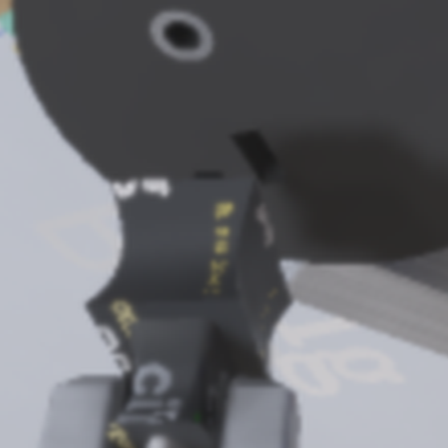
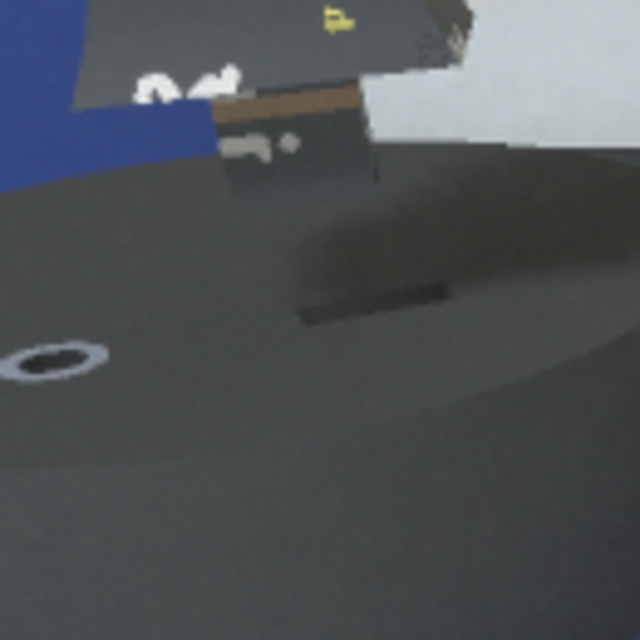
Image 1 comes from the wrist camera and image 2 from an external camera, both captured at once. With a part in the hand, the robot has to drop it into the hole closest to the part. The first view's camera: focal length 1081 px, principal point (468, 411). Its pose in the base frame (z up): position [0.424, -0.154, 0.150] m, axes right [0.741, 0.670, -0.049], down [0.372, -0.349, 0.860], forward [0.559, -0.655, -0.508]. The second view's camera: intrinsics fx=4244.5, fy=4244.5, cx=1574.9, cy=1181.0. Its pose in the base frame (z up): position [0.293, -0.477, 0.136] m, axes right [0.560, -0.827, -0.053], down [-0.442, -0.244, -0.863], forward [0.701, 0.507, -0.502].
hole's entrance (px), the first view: (260, 158)
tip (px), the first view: (216, 195)
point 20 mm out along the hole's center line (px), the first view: (236, 278)
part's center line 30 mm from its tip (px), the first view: (186, 394)
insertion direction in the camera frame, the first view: [0.05, -0.86, 0.51]
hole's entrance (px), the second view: (375, 303)
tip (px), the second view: (308, 197)
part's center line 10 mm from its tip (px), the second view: (274, 40)
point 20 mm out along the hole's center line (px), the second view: (314, 1)
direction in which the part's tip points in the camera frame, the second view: [0.08, 0.89, 0.45]
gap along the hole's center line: 8.6 mm
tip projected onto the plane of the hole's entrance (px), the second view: (335, 326)
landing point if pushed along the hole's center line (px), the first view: (227, 145)

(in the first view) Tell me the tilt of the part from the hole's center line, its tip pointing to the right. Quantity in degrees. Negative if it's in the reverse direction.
-2.8

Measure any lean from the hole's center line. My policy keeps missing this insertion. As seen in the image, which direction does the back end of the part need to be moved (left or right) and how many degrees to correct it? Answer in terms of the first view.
Left, 2.8 degrees

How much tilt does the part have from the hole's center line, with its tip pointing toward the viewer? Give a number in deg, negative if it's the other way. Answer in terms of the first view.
-1.9

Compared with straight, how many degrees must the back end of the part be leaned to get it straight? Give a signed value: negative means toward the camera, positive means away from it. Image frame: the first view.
+1.9°

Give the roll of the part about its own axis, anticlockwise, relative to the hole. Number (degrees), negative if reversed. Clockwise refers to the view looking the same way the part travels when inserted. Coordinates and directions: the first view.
-13.8

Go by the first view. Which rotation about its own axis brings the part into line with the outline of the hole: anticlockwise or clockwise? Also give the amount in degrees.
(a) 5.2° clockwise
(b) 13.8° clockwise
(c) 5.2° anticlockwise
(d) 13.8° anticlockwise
d

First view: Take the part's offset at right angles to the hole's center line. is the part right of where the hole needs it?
no

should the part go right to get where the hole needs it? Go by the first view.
yes

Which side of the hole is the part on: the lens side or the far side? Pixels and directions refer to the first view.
the lens side
